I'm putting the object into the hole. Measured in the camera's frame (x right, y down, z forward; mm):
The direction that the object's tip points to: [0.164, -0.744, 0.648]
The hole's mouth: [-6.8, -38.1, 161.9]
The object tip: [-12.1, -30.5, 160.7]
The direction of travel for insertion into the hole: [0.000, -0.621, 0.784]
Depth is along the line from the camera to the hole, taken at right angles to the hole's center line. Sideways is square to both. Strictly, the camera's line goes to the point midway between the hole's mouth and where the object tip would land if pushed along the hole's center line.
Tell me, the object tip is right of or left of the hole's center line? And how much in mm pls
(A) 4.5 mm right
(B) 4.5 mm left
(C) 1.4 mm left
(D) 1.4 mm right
B

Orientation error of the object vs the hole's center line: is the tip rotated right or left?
right

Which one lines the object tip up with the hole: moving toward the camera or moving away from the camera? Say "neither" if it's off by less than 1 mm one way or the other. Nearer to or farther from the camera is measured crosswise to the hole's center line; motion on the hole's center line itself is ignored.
toward

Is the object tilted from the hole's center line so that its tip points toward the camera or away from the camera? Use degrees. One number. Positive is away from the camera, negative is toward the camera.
-11.6
